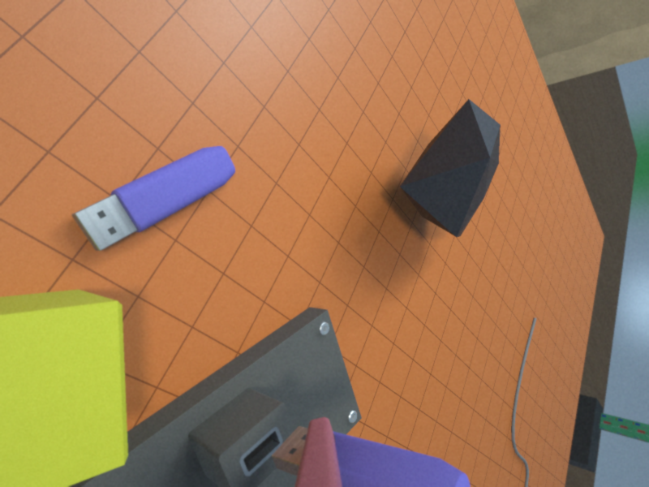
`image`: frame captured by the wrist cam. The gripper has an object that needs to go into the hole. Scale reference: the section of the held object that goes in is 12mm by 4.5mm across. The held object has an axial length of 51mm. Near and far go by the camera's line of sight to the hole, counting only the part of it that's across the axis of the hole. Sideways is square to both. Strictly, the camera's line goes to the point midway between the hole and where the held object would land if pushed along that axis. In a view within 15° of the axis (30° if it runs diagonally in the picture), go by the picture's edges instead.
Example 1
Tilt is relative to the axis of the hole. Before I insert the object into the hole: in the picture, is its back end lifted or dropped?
Lifted
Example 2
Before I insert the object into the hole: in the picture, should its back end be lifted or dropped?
Dropped
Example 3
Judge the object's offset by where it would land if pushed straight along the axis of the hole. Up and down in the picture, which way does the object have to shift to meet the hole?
Down
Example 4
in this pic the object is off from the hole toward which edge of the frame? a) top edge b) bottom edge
a
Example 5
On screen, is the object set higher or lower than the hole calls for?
higher
